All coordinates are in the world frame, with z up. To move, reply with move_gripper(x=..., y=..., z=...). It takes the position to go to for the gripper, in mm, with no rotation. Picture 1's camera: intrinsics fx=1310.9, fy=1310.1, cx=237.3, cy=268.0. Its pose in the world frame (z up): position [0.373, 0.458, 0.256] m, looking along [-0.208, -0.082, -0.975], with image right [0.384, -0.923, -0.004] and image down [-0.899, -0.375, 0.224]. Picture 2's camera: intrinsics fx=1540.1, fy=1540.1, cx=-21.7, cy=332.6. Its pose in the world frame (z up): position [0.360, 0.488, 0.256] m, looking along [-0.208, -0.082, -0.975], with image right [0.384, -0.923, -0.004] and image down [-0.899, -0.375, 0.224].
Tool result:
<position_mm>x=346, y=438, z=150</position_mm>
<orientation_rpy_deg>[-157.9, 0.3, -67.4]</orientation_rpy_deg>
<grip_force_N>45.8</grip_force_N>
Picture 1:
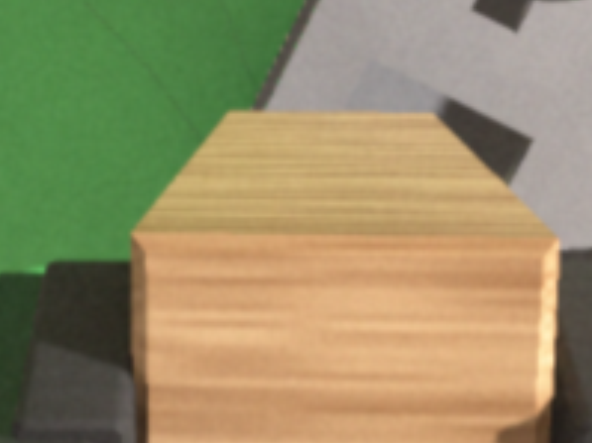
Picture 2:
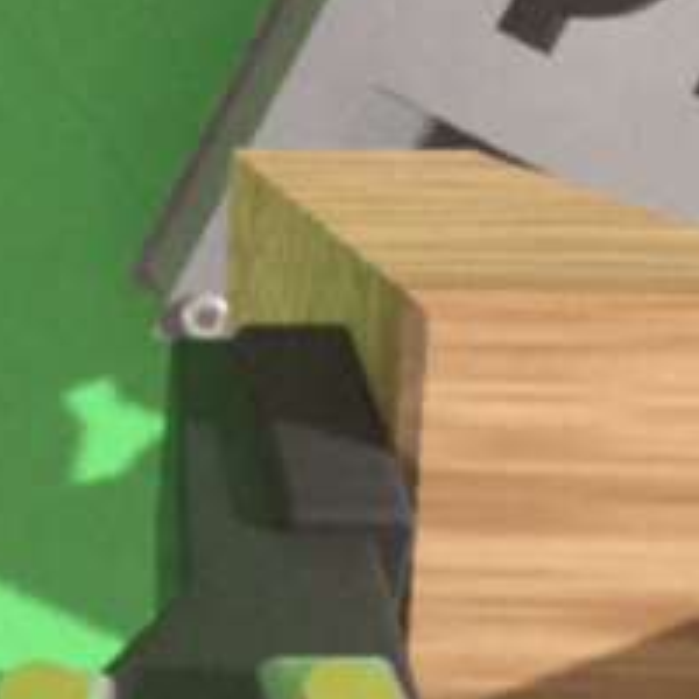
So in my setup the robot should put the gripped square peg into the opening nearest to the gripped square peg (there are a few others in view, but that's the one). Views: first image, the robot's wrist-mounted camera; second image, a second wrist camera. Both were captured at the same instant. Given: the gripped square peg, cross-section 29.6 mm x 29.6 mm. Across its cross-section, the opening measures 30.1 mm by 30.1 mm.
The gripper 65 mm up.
move_gripper(x=346, y=438, z=215)
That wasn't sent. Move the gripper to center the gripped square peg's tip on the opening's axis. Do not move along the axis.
move_gripper(x=353, y=425, z=150)
